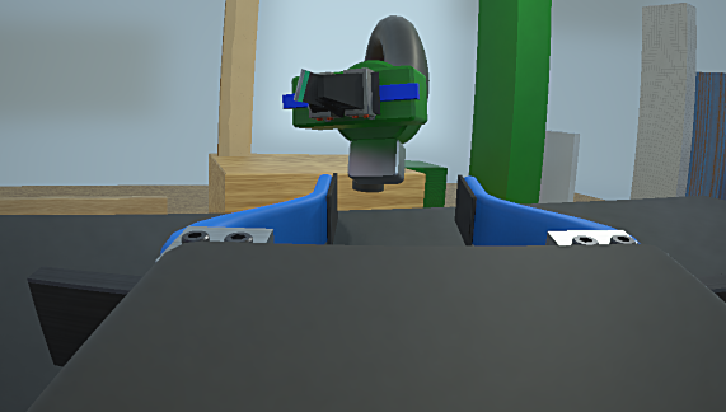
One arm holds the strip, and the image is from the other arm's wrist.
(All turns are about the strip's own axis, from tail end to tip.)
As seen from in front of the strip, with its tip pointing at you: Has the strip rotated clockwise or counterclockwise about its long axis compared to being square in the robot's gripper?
clockwise
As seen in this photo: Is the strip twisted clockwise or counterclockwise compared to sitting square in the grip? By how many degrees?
18° clockwise
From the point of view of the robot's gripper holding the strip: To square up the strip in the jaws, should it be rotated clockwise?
yes
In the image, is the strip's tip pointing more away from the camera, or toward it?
toward
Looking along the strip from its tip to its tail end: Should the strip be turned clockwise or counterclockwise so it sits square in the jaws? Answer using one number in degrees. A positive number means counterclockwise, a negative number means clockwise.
18
